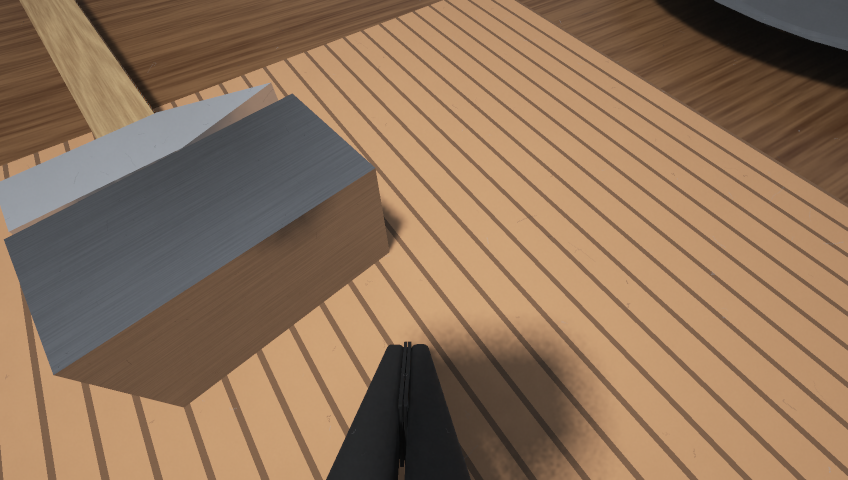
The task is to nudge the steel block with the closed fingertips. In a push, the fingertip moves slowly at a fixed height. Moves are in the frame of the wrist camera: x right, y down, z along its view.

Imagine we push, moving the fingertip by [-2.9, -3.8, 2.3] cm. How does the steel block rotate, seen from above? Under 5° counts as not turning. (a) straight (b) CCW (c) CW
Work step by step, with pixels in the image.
The push goes from [408, 366] to [333, 243].
In the image, it goes mostly up.
The center of mass is at [239, 247]. Projected to the push's height, it's at [260, 271].
The push's line passes right of the center of mass.
Pushing up, right of the center of mass, turns it counterclockwise.
Answer: b
